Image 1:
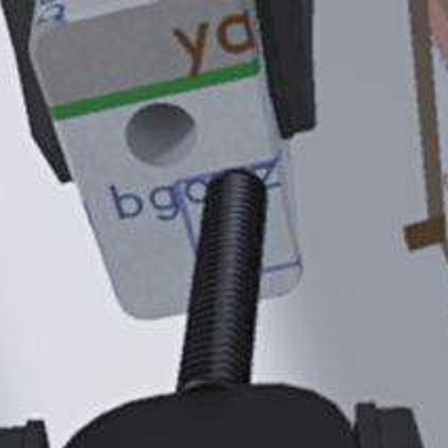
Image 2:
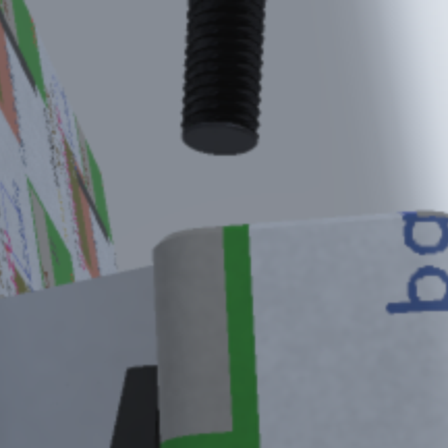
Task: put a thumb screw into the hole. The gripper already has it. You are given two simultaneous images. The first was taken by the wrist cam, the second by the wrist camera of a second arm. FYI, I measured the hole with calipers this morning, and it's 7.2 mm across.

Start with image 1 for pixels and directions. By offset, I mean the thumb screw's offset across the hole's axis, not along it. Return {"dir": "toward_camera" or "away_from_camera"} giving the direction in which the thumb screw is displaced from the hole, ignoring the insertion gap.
{"dir": "toward_camera"}
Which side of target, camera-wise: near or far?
Near.
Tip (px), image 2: (219, 141)
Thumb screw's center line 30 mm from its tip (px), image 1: (208, 423)
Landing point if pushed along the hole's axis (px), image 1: (233, 124)
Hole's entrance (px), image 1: (161, 135)
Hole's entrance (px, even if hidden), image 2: (321, 282)
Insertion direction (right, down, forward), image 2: [0.05, 0.99, -0.13]
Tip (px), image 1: (236, 193)
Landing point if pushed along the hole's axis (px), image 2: (227, 292)
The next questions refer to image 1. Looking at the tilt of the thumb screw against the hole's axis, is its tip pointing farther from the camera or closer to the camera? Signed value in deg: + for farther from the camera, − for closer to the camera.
0
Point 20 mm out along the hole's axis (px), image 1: (160, 260)
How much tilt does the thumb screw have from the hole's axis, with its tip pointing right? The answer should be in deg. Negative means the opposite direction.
+6
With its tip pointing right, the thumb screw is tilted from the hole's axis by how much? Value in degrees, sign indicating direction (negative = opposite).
+6
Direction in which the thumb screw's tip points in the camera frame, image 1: [0.12, -0.74, 0.66]
